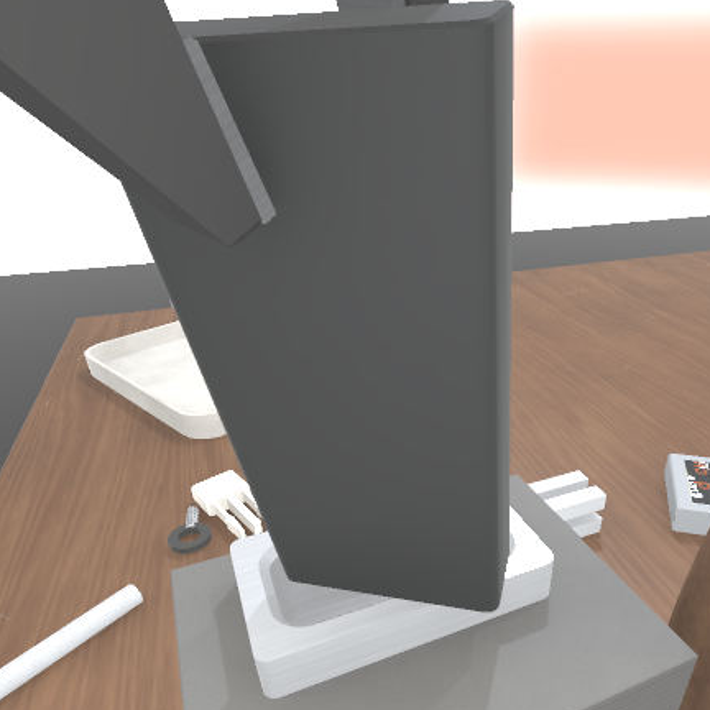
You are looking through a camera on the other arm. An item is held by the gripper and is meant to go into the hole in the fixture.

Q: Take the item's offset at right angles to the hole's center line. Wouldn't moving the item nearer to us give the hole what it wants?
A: No

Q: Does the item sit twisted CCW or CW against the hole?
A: It sits twisted 38° CW.

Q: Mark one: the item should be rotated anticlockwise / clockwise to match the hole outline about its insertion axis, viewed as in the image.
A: anticlockwise

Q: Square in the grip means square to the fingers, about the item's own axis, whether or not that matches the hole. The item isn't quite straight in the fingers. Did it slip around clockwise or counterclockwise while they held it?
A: It slipped around counterclockwise, 26 degrees.

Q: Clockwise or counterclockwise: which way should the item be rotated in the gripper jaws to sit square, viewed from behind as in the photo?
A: Clockwise

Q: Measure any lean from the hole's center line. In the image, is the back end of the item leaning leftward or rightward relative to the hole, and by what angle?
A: Leftward, 5°

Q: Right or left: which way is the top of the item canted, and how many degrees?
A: Left, 5 degrees

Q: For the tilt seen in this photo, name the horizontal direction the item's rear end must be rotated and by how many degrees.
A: Right, 5°

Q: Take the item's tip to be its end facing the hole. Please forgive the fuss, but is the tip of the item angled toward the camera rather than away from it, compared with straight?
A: No

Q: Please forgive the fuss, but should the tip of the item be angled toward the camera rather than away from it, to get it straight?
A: Yes

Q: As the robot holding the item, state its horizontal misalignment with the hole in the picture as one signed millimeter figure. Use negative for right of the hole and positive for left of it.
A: -2 mm

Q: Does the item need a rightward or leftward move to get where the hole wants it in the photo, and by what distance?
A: Leftward, 2 mm

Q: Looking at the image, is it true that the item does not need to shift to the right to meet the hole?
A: Yes
